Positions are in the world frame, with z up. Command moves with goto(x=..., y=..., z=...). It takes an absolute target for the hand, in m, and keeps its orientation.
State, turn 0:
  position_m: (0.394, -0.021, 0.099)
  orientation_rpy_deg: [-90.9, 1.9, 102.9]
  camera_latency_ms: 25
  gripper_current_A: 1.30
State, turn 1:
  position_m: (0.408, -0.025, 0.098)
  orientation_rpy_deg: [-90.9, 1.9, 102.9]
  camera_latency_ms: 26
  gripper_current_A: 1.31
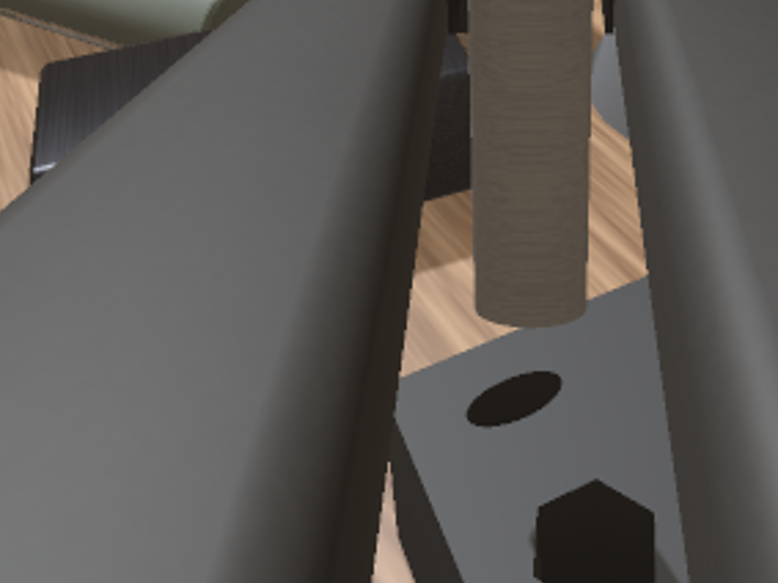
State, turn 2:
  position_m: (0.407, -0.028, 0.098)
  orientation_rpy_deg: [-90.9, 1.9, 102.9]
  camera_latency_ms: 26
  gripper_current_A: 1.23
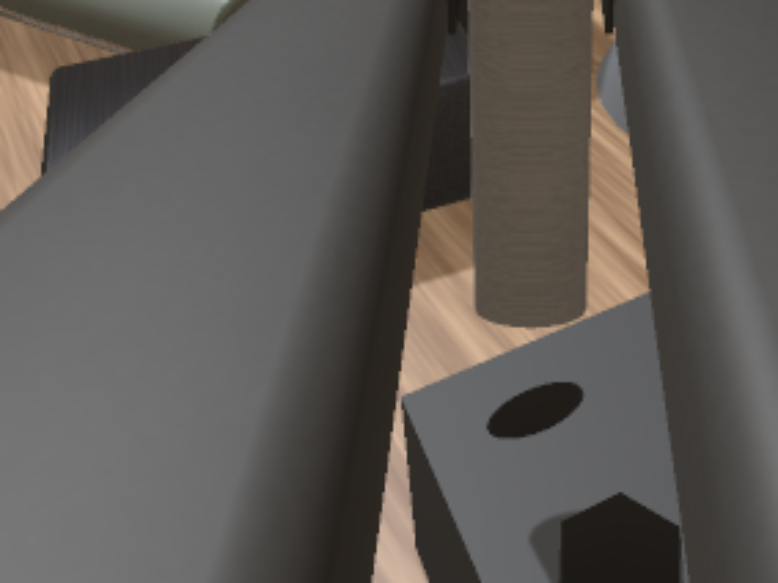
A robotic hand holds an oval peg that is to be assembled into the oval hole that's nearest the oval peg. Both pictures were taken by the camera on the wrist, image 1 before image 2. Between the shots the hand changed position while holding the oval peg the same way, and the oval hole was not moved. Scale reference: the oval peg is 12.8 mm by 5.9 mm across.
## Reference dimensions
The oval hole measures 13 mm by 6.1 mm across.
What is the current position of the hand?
(0.407, -0.028, 0.098)

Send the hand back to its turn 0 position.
goto(x=0.394, y=-0.021, z=0.099)

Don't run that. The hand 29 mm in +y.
goto(x=0.407, y=0.001, z=0.098)
